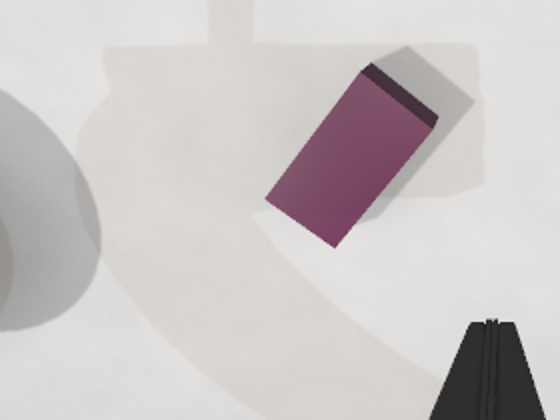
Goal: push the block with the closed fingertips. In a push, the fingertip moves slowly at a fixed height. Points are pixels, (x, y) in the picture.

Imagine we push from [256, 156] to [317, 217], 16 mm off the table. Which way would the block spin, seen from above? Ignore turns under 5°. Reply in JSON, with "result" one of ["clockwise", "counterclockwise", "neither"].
{"result": "counterclockwise"}
